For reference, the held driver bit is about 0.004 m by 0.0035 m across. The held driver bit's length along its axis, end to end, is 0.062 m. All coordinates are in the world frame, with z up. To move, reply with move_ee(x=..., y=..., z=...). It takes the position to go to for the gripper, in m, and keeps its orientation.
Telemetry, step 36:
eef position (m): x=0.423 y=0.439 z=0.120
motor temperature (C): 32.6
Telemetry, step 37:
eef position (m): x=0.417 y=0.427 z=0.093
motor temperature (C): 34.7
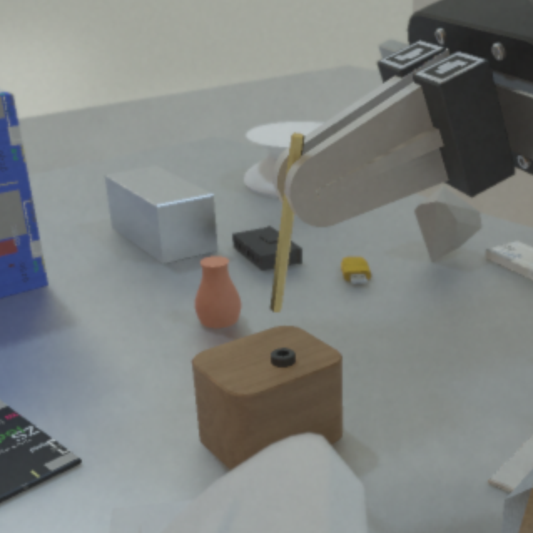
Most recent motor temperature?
34.7 C

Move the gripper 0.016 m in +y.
move_ee(x=0.417, y=0.443, z=0.093)
